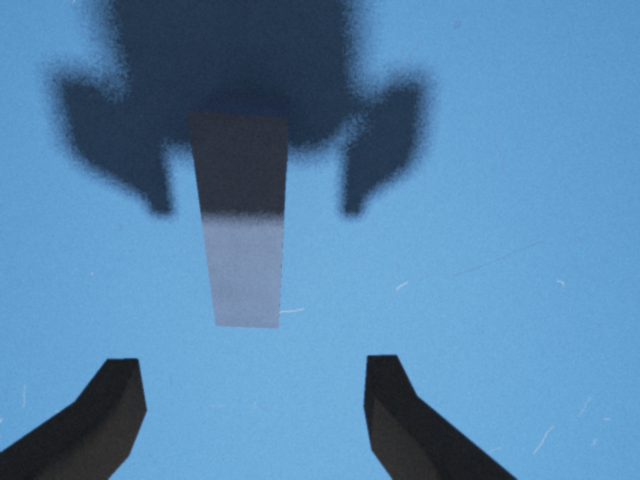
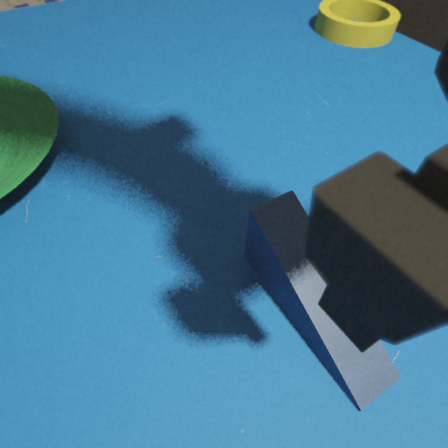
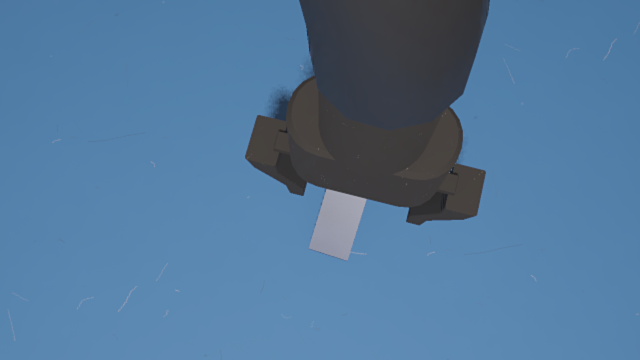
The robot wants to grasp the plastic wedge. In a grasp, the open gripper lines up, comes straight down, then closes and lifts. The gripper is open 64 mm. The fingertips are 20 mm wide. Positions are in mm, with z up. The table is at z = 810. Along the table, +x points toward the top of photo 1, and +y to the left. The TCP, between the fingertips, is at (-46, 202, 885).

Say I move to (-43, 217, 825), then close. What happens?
It's held firmly, and lifts cleanly.
